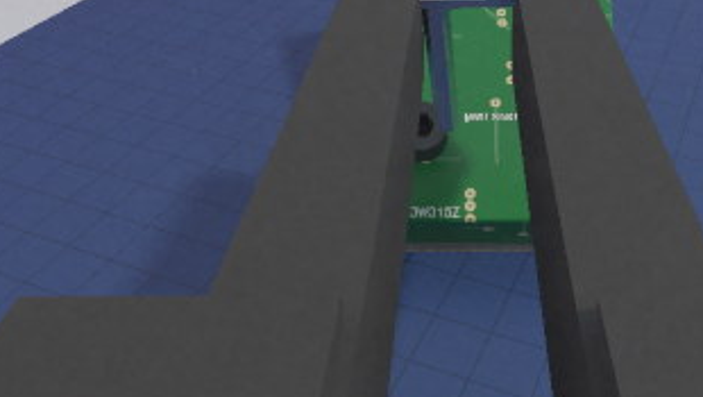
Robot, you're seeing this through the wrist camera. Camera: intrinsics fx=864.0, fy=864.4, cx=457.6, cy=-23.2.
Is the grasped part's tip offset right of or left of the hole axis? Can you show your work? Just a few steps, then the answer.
Leading end at [447, 123], hole at [420, 125]
Gap along the axis ≈ 7.4 mm
Pushed straight in, it lands at [448, 140]
Its miss has a component of 26.5 px right
Scale that way ≈ 5.25 px/mm
Offset = 26.5 / 5.25 = 5.0 mm
Answer: right
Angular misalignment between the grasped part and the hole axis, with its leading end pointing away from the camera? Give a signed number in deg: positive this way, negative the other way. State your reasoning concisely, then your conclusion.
If it were straight, the grasped part would be seen about 25° from end-on
It's seen about 33° from end-on
Its tail end leans 33 - 25 = 8° away from the camera, so its leading end points towards the camera
Answer: -8
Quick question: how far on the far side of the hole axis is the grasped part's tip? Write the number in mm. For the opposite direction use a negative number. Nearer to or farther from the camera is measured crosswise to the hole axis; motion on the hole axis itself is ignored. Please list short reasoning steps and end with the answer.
Leading end at [447, 123], hole at [420, 125]
Gap along the axis ≈ 7.4 mm
Pushed straight in, it lands at [448, 140]
Its miss has a component of 17.9 px towards the camera
Scale that way ≈ 4.86 px/mm
Offset = 17.9 / 4.86 = 3.7 mm
Answer: -3.7
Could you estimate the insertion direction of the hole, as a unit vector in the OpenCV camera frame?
[0.01, 0.56, 0.83]
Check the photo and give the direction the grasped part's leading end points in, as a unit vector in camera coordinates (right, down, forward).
[0.05, 0.68, 0.73]
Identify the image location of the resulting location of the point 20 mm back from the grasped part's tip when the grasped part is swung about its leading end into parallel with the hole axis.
[444, 72]
